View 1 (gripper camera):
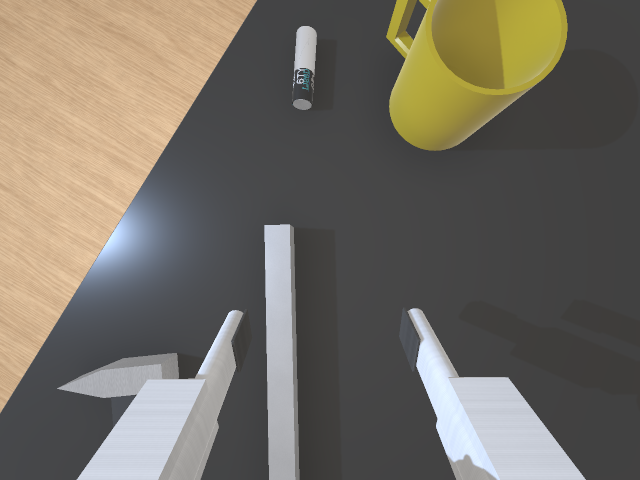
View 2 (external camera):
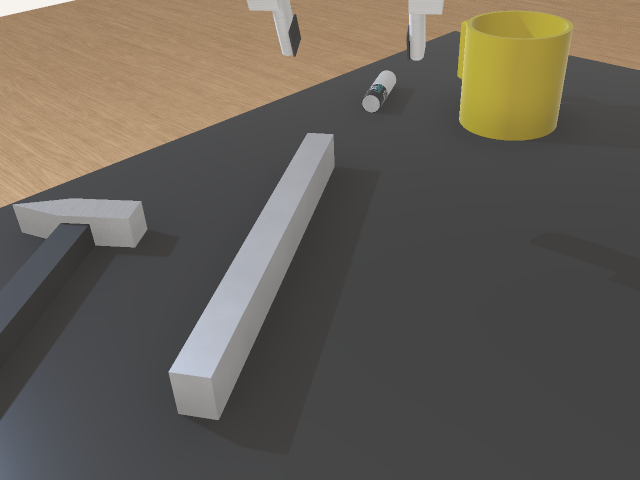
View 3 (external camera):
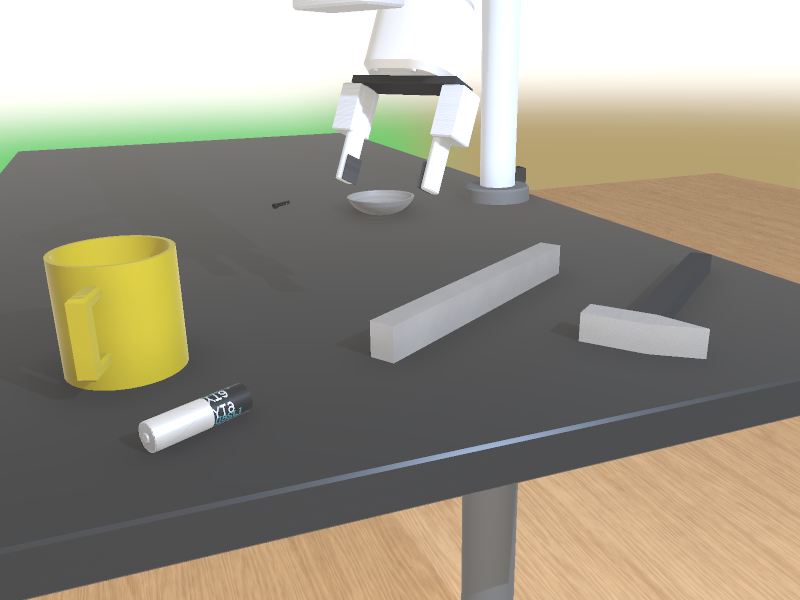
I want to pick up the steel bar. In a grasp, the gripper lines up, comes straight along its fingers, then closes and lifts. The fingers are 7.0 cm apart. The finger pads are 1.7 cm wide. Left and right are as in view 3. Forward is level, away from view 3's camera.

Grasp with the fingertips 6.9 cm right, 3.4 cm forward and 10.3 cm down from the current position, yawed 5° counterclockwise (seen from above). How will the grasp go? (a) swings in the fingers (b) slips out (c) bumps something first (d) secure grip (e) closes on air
d
